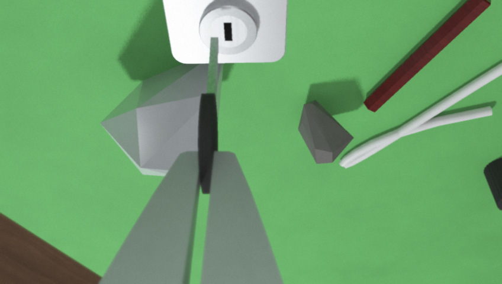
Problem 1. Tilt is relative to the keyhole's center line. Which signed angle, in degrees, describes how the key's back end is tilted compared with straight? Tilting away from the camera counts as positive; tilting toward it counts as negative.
+3°
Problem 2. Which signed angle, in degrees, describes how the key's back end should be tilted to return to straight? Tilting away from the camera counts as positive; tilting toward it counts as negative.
-3°
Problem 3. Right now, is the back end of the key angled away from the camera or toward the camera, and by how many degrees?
Away from the camera, 3 degrees
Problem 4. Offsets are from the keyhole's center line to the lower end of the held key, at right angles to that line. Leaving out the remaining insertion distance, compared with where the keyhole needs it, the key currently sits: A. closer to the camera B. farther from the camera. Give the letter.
A
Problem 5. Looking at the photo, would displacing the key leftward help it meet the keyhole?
No
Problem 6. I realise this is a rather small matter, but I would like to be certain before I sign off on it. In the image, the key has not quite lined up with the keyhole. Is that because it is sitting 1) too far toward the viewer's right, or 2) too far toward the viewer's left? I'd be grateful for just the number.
2
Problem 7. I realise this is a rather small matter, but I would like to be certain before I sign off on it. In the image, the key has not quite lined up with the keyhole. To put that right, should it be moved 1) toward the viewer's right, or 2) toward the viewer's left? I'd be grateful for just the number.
1
